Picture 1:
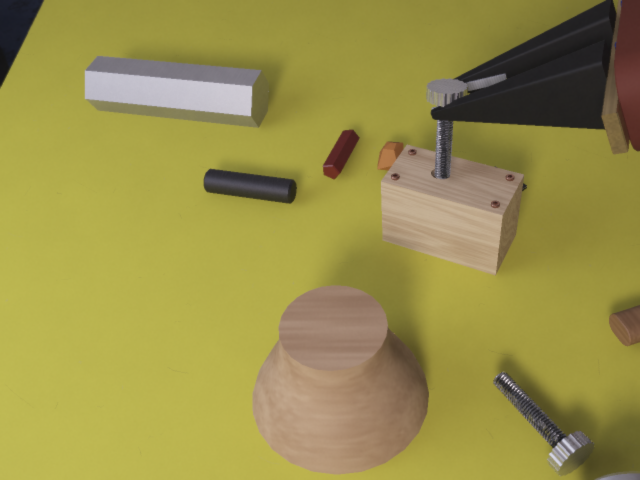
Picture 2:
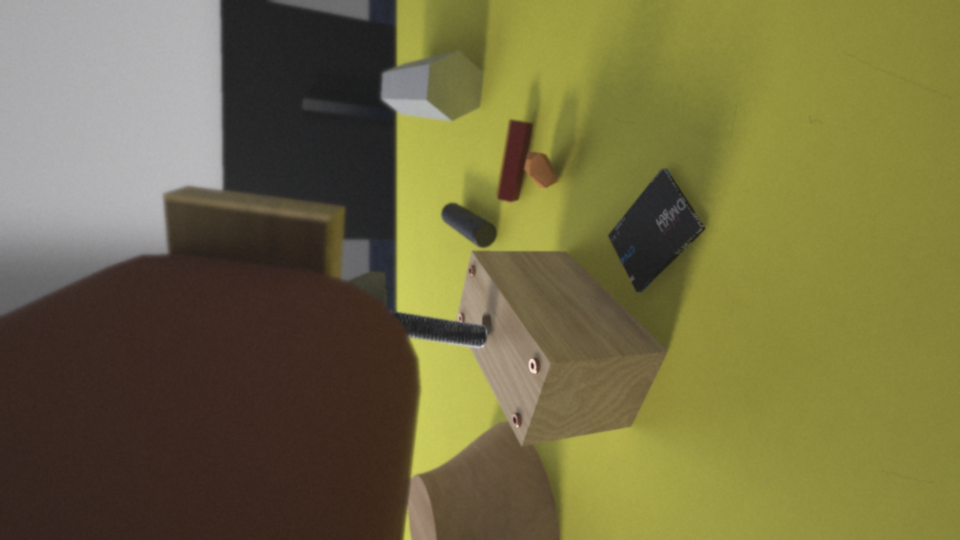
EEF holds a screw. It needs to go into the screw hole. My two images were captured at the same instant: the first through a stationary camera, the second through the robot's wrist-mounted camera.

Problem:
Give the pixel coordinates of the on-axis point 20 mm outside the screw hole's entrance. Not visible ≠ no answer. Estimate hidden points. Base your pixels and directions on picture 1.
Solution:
(440, 141)

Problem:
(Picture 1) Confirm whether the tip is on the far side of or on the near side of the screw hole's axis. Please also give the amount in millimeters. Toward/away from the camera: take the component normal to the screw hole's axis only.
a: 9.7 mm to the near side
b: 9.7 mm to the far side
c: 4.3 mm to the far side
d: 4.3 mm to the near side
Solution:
d

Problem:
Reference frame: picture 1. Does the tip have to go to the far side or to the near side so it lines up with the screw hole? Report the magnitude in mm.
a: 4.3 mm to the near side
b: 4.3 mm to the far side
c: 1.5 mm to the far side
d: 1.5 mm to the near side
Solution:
b

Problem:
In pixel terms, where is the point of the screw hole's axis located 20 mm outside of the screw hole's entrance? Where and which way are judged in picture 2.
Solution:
(431, 326)

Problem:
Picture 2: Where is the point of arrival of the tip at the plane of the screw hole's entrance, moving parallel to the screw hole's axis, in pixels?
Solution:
(487, 336)

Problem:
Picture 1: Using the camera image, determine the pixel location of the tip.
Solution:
(442, 176)

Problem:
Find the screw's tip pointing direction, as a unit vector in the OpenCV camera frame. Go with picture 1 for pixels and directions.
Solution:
[0.04, 0.84, 0.54]

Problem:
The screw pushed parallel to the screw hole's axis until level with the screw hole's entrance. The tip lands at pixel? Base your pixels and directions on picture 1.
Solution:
(442, 178)

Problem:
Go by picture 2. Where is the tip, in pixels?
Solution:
(482, 336)

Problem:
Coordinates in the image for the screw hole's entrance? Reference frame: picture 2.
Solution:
(486, 323)

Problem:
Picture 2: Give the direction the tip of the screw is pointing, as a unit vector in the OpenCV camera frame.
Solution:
[0.88, 0.19, 0.44]

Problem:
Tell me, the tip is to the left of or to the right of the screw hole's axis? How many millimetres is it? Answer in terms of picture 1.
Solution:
Right, 1.6 mm

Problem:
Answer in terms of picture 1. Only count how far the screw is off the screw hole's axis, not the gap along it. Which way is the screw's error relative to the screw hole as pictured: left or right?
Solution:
Right

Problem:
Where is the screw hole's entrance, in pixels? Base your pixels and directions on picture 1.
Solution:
(439, 173)

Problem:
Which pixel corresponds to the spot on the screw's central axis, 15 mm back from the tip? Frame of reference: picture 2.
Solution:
(443, 330)

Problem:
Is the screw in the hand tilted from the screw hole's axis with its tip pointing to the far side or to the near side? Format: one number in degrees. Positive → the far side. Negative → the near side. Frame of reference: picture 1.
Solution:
-11.9

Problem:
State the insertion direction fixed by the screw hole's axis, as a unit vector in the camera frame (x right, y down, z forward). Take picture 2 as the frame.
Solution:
[0.91, -0.01, 0.40]

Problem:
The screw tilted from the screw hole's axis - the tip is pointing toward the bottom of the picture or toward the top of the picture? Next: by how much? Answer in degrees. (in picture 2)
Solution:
Down, 11.1 degrees

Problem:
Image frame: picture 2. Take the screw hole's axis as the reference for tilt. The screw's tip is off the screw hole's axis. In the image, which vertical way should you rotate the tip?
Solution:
Up
